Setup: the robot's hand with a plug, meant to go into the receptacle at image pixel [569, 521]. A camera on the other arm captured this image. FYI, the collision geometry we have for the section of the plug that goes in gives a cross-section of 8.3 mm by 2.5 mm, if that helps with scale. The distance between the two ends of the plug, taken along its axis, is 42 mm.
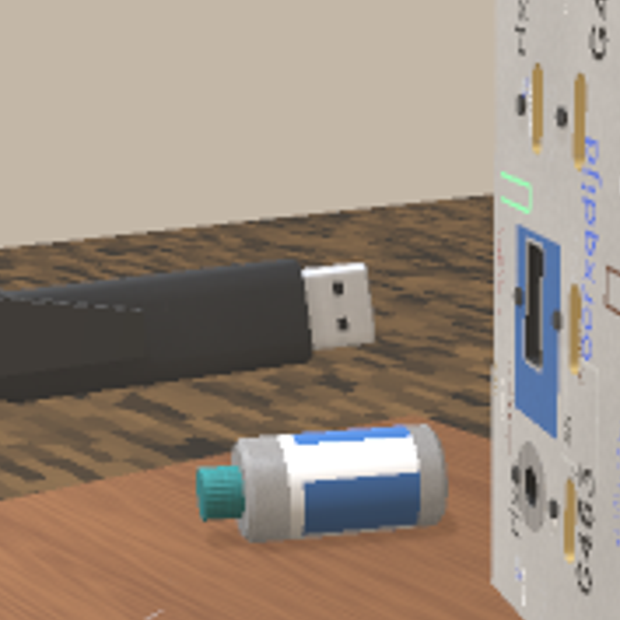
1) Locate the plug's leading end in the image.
[369, 302]

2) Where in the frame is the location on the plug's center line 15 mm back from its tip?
[224, 320]

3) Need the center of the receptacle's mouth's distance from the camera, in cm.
17.3 cm

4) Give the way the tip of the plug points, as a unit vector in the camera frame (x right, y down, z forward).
[0.94, -0.17, 0.30]

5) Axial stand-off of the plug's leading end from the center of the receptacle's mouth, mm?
14.8 mm

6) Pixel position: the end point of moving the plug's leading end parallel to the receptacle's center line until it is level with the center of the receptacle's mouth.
[505, 295]

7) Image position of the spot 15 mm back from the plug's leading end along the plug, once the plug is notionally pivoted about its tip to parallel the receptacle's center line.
[223, 309]

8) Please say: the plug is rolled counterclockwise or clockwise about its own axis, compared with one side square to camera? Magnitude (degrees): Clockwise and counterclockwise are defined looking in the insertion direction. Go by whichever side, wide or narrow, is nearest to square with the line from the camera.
clockwise, 3.9°

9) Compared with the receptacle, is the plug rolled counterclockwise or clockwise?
counterclockwise

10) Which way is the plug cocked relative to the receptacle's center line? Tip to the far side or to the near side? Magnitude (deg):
near side, 1.4°

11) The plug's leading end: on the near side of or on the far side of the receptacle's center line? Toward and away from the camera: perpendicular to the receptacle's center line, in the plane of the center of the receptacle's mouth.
far side

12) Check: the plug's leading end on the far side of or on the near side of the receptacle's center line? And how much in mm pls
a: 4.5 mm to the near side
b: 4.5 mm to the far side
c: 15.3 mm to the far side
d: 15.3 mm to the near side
c

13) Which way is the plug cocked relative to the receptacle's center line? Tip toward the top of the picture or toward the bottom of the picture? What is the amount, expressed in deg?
up, 4.1°

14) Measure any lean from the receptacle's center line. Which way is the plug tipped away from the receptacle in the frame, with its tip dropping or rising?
rising
